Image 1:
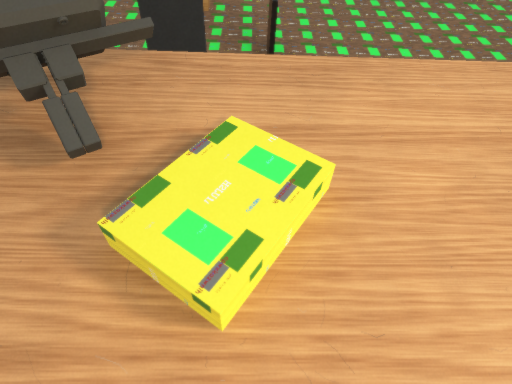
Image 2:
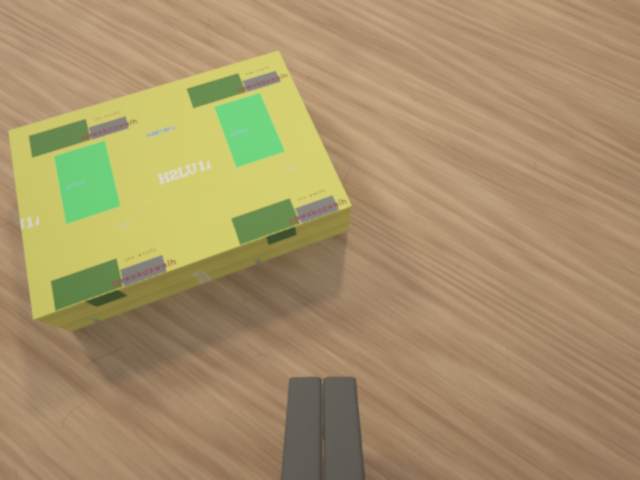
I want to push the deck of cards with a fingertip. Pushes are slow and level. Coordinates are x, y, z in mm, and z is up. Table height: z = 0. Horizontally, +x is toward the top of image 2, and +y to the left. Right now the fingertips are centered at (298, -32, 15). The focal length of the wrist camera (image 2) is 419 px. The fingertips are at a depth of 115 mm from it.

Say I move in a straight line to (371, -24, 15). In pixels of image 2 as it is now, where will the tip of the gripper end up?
(299, 168)

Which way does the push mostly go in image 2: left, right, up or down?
up

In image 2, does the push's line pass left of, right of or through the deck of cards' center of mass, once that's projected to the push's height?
Right of it

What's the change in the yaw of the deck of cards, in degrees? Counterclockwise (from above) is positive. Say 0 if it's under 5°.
23
